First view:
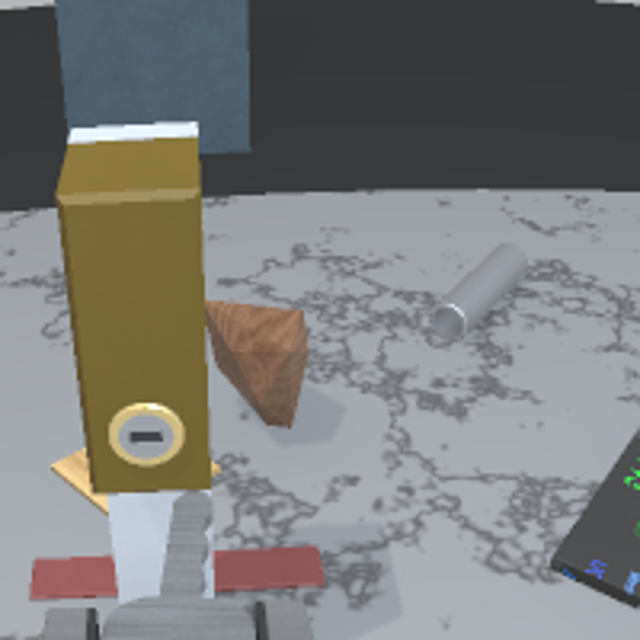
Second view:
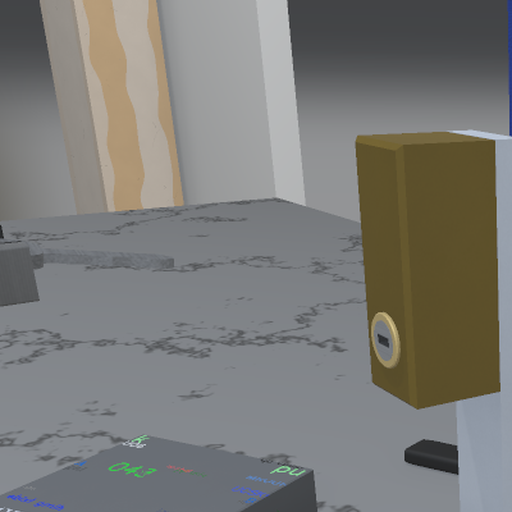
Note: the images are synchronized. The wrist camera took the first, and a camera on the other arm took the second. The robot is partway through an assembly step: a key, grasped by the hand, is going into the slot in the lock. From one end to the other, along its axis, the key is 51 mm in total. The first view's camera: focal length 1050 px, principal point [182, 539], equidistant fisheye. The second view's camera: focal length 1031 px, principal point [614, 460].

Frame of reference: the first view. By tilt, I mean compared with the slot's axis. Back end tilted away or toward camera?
toward
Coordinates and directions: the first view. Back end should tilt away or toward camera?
away
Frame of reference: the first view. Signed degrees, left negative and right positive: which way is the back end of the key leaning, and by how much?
-5°
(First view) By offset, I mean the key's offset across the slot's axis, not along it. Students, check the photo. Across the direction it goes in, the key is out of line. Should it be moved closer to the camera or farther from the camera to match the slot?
Farther
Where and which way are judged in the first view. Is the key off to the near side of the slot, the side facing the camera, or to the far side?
near
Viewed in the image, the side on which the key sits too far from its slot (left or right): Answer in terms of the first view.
Right
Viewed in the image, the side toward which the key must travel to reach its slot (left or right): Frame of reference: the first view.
Left
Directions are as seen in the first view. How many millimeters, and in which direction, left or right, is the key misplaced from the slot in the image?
9.9 mm, right
